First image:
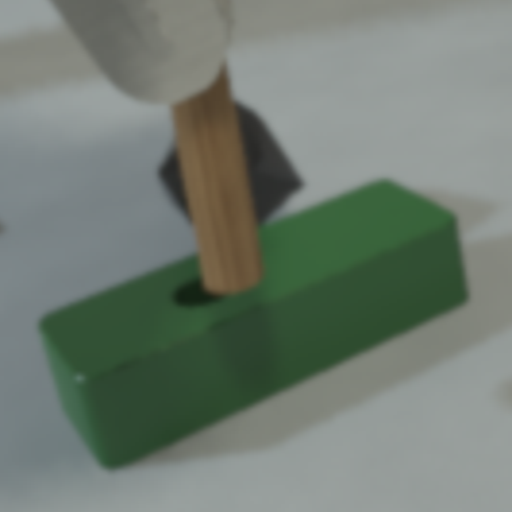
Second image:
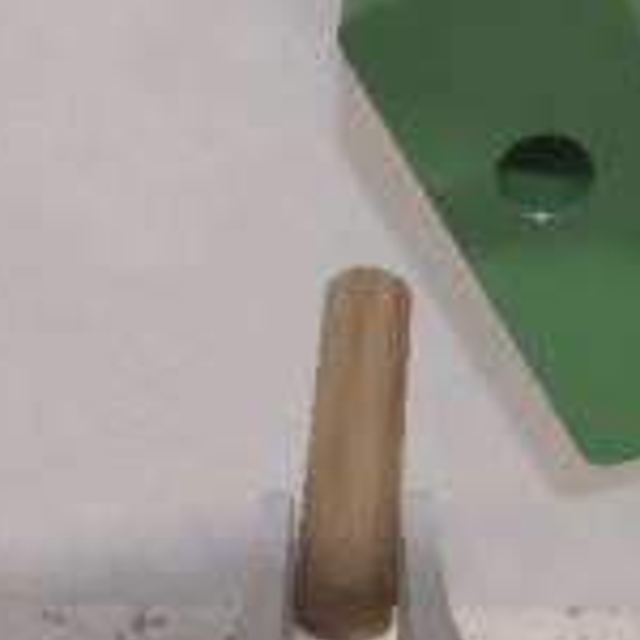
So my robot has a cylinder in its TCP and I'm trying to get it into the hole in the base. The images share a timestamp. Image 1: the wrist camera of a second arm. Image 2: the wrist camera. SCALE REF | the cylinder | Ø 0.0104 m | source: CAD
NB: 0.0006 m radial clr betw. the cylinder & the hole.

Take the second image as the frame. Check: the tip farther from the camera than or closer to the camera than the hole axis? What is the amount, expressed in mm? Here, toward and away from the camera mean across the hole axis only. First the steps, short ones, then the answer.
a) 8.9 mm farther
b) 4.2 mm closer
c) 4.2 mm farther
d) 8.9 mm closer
The second image: tip at x=368, y=298, hole at x=544, y=177
The first image: tip at x=234, y=277, hole at x=203, y=290
Let g be the gap along the axis, d the offset away from the second image's camera, and s the offset to the right in the second image
s ≈ -20.7 mm
In the second image it looks 12.6 mm out along the axis: 0.6 g + 0.8 d + 0.08 s = 12.6
In the first image it looks 0.7 mm out along the axis: 0.89 g - 0.07 d + 0.45 s = 0.7
Solving: g = 11.9 mm, d = 8.9 mm
Answer: a
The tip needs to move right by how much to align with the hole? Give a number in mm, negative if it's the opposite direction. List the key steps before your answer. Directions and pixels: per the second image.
Tip at x=368, y=298, hole at x=544, y=177
Gap along the axis ≈ 11.9 mm
Pushed straight in, it lands at x=373, y=235
Its miss has a component of 170.1 px left
Scale that way ≈ 8.21 px/mm
Offset = 170.1 / 8.21 = 20.7 mm
Answer: 20.7
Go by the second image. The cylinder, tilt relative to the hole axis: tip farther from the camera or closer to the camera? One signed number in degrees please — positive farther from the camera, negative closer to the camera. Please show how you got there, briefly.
If it were straight, the cylinder would be seen about 42° from end-on
It's seen about 44° from end-on
Its back end leans 44 - 42 = 2° farther from the camera, so its tip points closer to the camera
Answer: -2
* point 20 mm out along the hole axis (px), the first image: x=180, y=196
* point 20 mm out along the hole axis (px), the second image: x=550, y=287
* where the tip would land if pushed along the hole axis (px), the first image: x=248, y=337
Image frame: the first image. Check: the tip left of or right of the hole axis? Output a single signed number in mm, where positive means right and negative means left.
6.0
